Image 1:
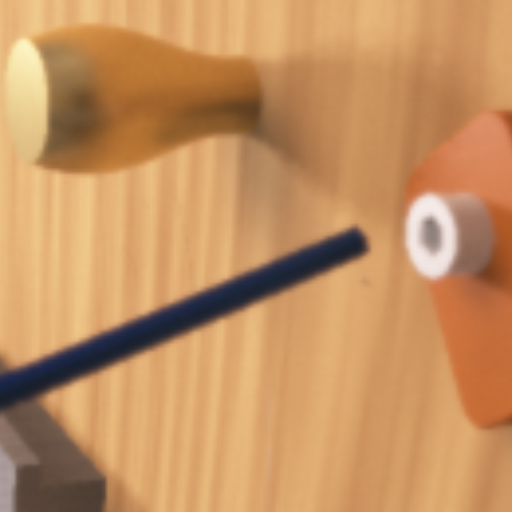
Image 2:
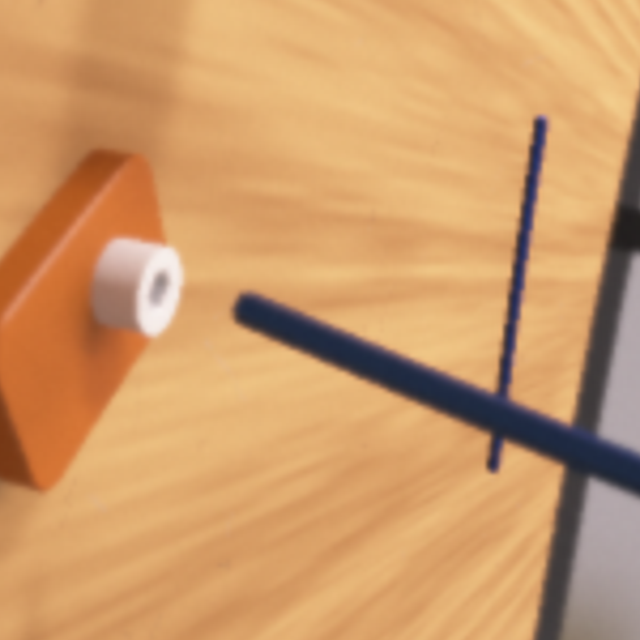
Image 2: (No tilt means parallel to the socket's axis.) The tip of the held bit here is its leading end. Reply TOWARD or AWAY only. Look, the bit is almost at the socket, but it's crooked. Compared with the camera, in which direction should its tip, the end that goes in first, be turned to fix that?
TOWARD

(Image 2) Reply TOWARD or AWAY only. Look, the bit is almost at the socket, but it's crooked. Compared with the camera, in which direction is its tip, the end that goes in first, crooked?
AWAY

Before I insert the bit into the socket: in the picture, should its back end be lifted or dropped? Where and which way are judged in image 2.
Lifted

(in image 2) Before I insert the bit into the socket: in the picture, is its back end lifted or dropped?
Dropped

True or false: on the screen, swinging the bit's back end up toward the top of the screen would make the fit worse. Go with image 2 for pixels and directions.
False
